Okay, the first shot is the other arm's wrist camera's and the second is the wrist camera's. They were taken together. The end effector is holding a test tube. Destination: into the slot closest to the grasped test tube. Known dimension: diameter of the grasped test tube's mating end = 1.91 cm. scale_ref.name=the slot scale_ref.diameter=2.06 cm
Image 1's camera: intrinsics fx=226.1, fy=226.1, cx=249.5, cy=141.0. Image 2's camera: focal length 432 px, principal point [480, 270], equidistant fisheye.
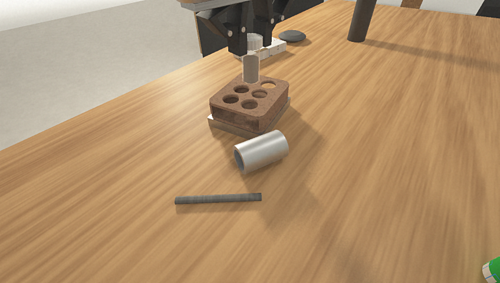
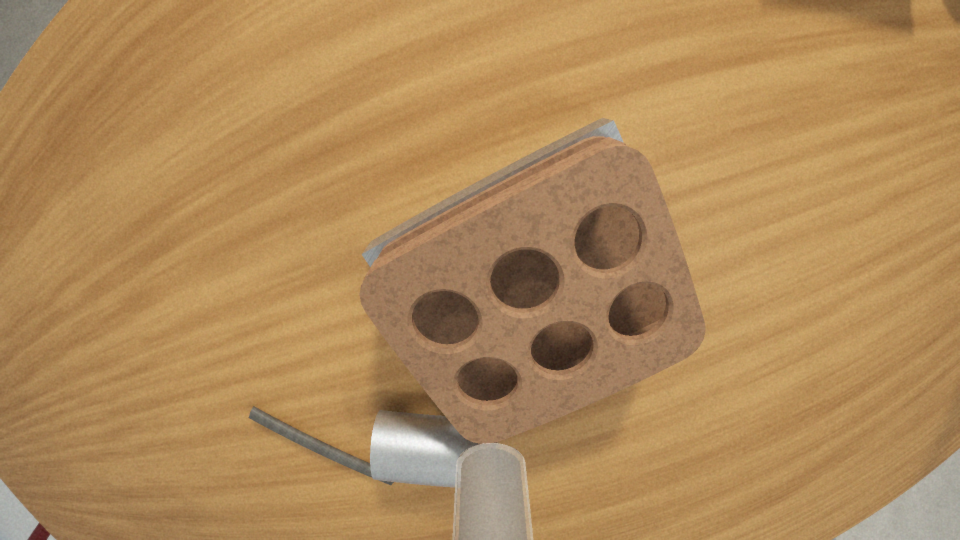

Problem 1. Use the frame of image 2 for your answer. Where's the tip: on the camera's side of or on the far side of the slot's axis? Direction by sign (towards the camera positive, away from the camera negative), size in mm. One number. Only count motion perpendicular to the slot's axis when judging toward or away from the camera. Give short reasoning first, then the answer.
Image 2: tip at [490, 463], slot at [487, 385]
Image 1: tip at [251, 81], slot at [249, 104]
Let g be the gap along the axis, d the offset away from image 2's camera, and s the offset to the right in image 2
s ≈ 0.6 mm
In image 2 it looks 22.3 mm out along the axis: 0.62 g + 0.78 d = 22.3
In image 1 it looks 25.5 mm out along the axis: 0.84 g - 0.46 d + 0.3 s = 25.5
Solving: g = 31.9 mm, d = 3.2 mm
Answer: -3.2
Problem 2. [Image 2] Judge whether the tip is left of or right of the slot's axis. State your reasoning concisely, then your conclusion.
Tip at [490, 463], slot at [487, 385]
Gap along the axis ≈ 32.0 mm
Pushed straight in, it lands at [489, 392]
Its miss has a component of 1.9 px right
Scale that way ≈ 3.0 px/mm
Offset = 1.9 / 3.0 = 0.6 mm
Answer: right
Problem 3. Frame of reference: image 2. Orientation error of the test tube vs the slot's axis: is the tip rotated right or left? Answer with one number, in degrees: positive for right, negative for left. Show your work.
Tip at [490, 463]
20 mm back along its center line: [492, 522]
If it were straight, that would be at [491, 521]
The difference has a component of 0.7 px right
At about 4.09 px/mm, that's 0.7 / 4.09 = 0.2 mm
Its tail end leans asin(0.2 / 20) = 1° that way, so its tip points left
Answer: -1
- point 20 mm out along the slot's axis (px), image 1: [249, 89]
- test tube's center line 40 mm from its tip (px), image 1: [250, 44]
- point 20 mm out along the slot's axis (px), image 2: [488, 426]
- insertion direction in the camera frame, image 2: [0.01, -0.40, 0.92]
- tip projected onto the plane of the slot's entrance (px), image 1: [251, 104]
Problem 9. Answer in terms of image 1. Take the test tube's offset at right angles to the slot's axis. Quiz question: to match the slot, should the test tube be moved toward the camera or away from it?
Away from it
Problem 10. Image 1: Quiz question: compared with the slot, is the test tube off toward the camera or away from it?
Toward it
